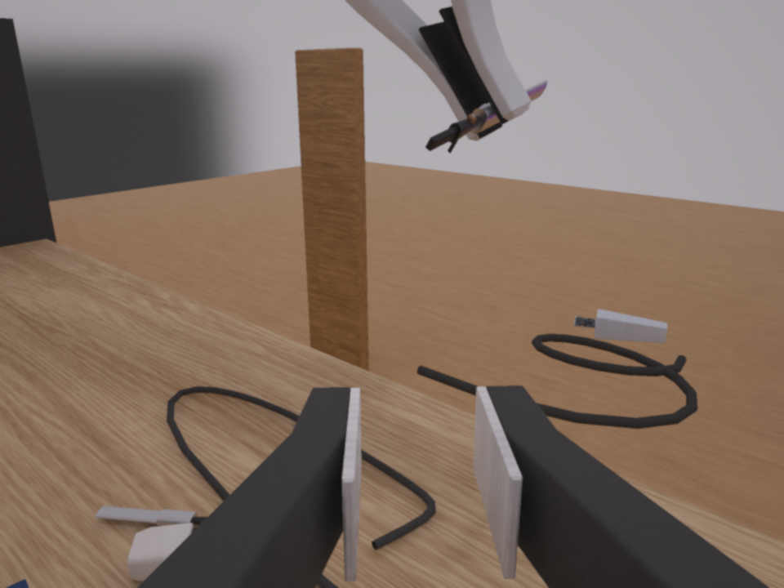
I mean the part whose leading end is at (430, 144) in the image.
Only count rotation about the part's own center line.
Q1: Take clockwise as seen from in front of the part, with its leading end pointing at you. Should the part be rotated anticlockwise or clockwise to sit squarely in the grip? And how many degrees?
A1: 23° clockwise
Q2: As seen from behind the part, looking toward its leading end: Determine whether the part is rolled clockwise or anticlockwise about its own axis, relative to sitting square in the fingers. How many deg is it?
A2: 23° clockwise
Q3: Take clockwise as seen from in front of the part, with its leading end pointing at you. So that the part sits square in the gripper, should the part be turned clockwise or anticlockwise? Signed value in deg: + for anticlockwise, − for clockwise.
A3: -23
